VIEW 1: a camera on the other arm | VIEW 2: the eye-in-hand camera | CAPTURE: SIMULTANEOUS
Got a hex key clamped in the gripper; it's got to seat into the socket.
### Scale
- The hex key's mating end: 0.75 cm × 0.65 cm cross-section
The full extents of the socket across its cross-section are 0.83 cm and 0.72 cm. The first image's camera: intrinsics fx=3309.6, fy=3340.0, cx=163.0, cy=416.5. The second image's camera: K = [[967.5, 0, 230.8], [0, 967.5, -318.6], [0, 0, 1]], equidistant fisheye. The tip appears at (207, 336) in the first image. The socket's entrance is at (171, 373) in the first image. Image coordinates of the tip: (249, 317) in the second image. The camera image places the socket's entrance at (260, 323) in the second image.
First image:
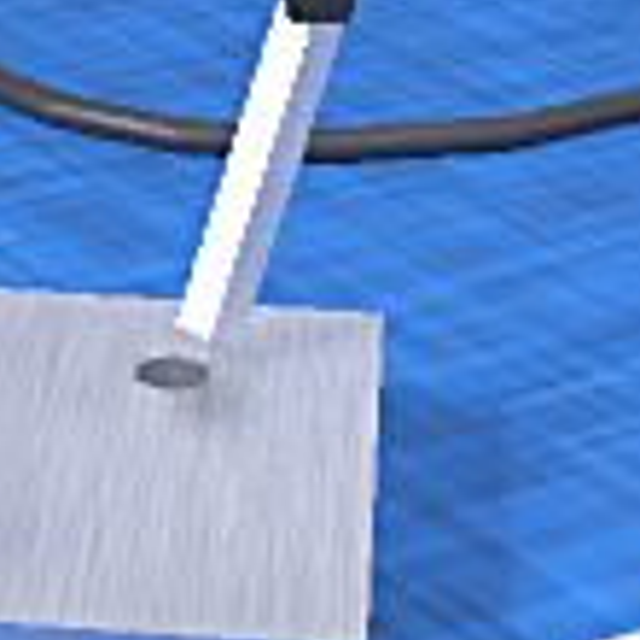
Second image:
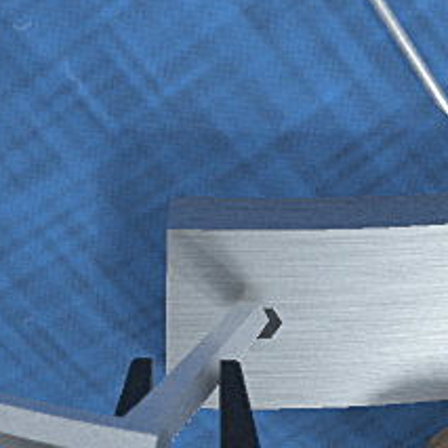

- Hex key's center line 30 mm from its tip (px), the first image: (301, 44)
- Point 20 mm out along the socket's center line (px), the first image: (179, 184)
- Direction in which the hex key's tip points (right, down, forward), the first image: [-0.30, 0.93, 0.19]
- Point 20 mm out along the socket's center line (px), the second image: (265, 381)
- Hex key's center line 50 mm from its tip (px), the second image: (165, 411)
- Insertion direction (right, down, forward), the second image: [-0.02, 0.10, 0.99]
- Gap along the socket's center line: 3.2 mm
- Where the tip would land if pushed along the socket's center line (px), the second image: (248, 309)
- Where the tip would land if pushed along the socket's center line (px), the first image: (206, 365)
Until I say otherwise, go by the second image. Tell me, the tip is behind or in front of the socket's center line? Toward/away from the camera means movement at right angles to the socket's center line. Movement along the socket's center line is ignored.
In front
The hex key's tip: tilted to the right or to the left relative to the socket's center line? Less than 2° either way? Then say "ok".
Right
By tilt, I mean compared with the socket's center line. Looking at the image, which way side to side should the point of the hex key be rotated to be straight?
Left
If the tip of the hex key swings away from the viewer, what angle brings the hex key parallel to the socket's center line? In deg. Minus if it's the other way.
-16
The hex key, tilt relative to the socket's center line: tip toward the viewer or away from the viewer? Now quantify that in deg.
Away, 16°
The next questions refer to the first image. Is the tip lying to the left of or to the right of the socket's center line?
Right
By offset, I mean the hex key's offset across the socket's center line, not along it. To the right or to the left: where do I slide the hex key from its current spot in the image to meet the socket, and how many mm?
To the left, 3.4 mm
